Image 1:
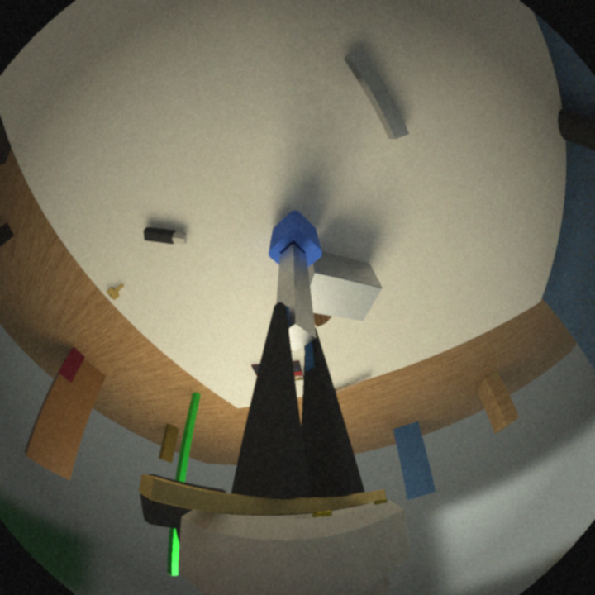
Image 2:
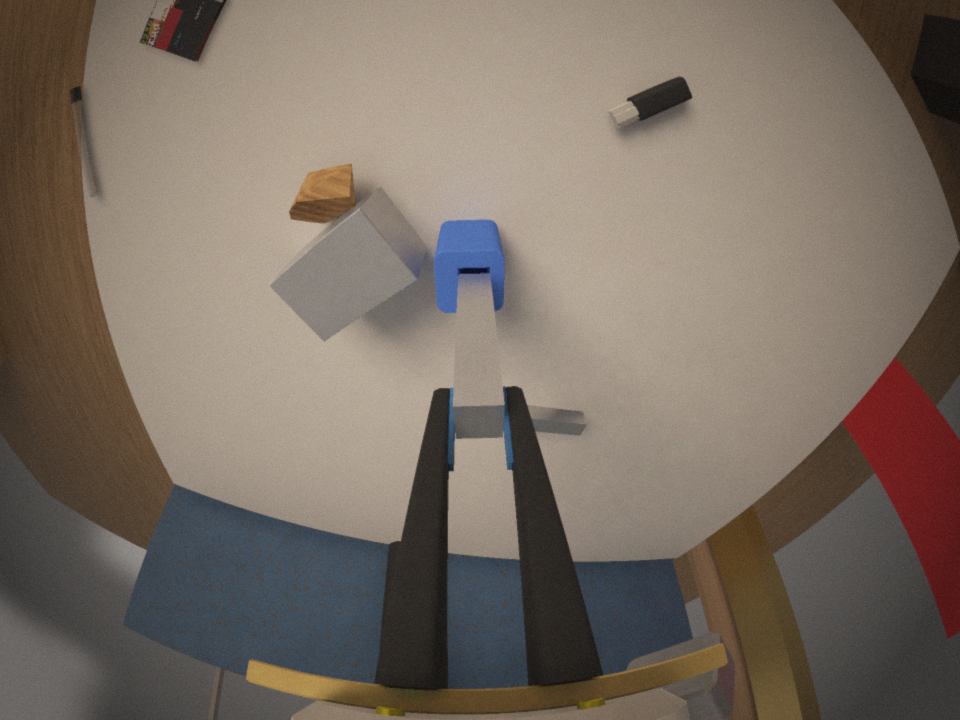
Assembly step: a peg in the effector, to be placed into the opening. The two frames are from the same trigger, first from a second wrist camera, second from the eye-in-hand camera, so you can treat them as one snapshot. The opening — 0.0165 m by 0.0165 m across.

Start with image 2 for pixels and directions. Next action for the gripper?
It's lined up and straight, so guide it straight in.
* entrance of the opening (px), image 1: (292, 252)
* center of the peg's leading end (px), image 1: (293, 255)
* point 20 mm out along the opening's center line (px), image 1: (293, 263)
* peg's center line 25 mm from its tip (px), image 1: (293, 271)
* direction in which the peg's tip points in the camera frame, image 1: [-0.03, -0.63, 0.77]
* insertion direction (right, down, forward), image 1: [-0.03, -0.63, 0.77]
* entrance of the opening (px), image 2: (474, 282)
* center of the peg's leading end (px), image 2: (474, 287)
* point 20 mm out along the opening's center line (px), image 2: (475, 300)
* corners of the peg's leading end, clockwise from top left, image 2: (458, 274), (490, 273), (490, 300), (459, 301)
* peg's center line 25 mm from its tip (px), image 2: (475, 313)
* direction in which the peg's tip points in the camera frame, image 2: [-0.03, -0.63, 0.77]
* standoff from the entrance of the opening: 6.2 mm
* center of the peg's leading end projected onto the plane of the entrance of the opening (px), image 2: (474, 282)
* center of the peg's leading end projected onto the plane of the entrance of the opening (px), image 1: (293, 252)
